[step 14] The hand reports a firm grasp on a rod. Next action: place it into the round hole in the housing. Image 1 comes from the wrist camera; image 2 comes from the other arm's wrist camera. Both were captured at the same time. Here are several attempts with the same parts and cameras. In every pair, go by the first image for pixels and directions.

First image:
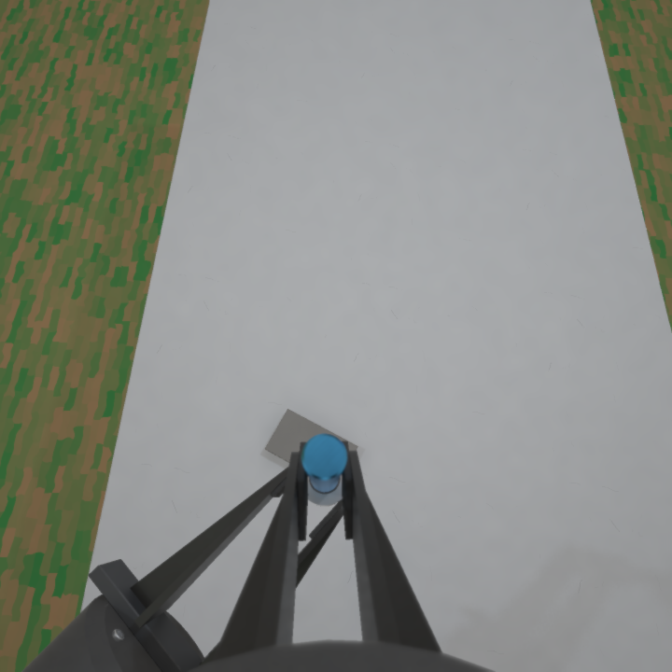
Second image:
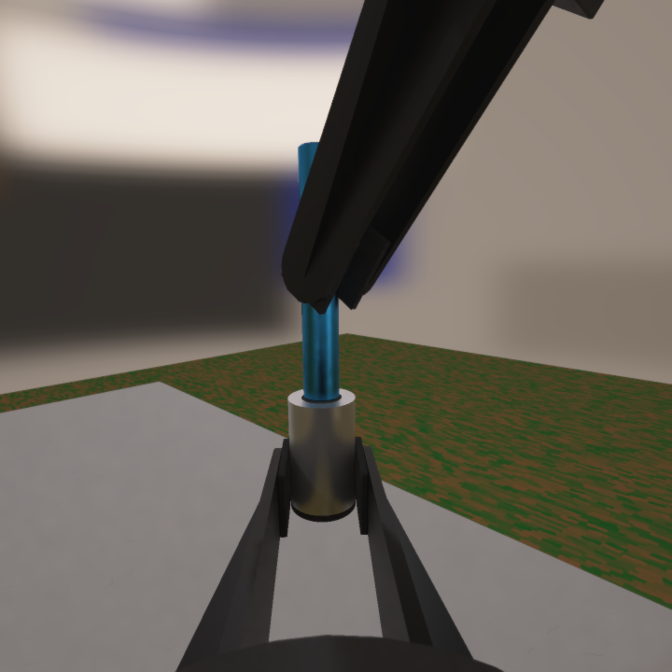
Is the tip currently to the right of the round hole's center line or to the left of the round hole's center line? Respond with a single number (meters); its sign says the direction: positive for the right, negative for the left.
0.0000

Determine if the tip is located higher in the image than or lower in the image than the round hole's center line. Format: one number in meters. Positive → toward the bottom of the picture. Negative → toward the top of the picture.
0.0000

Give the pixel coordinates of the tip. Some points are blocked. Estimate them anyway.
(324, 477)

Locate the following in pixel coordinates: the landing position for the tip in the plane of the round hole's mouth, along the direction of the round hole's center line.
(324, 477)

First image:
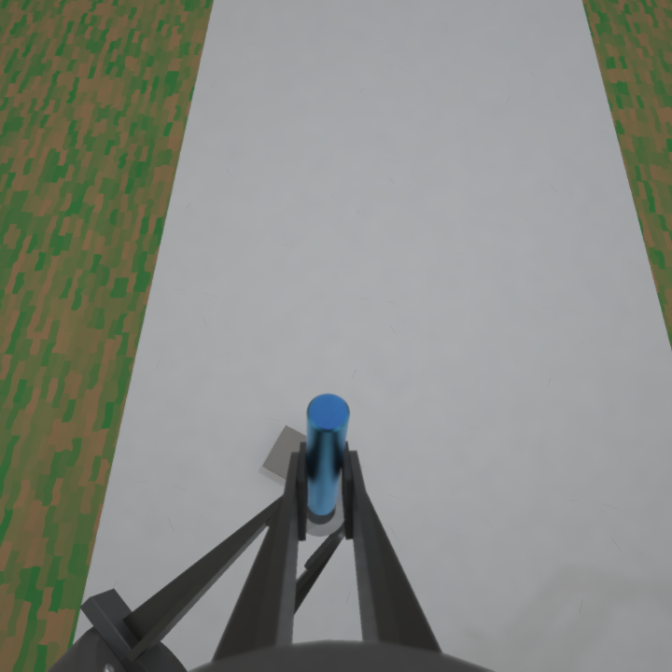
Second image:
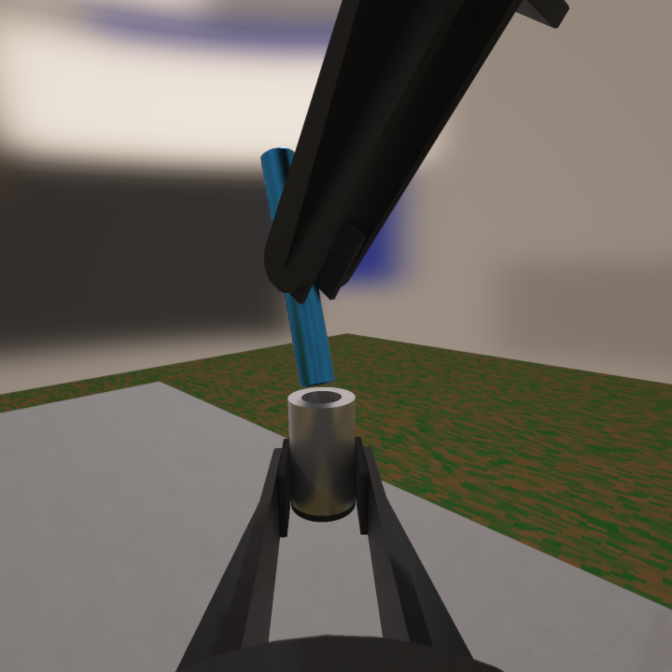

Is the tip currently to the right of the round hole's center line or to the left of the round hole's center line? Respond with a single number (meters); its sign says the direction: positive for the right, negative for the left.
0.0007

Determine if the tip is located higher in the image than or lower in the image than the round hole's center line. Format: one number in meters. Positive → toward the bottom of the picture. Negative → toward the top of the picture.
-0.0024

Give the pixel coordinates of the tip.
(321, 500)

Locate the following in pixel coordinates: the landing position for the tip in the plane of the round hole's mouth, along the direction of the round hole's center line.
(321, 501)

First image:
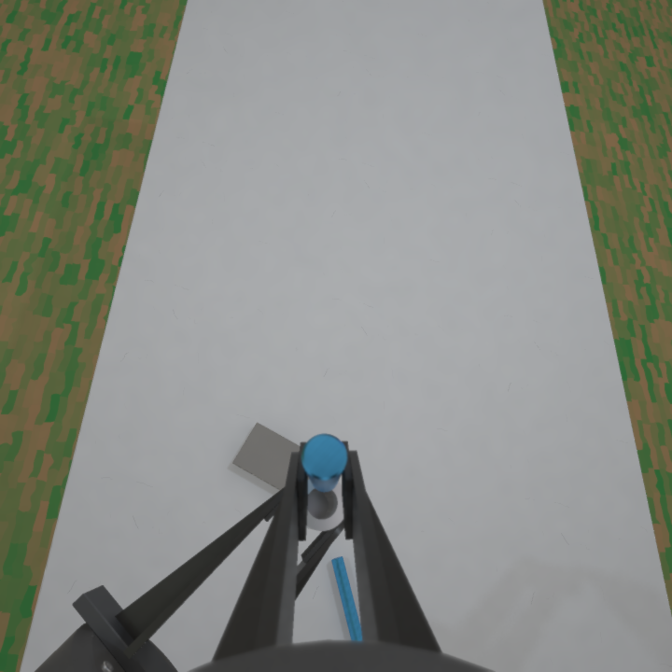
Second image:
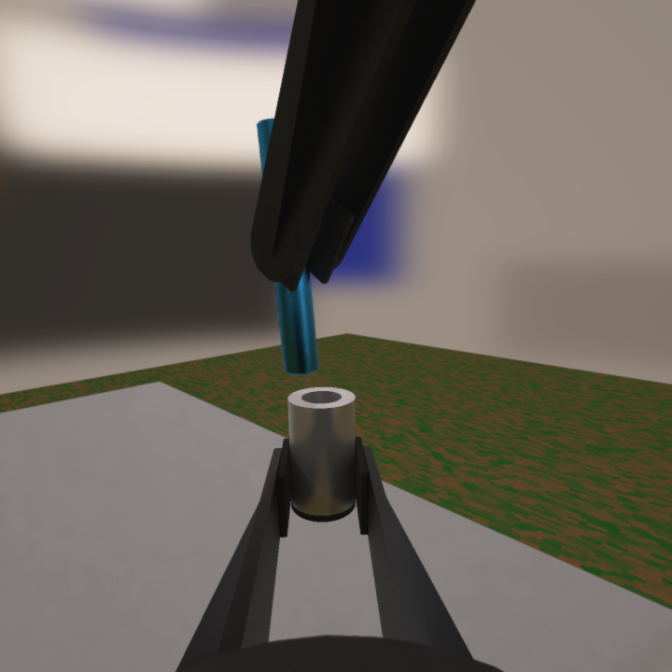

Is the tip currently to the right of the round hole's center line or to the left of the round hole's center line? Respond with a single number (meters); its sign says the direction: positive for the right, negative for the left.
0.0001

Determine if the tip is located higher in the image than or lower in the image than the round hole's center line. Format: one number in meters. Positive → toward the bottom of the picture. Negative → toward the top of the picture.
-0.0098

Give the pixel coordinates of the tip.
(324, 477)

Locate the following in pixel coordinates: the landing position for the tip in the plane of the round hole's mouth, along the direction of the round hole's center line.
(322, 478)
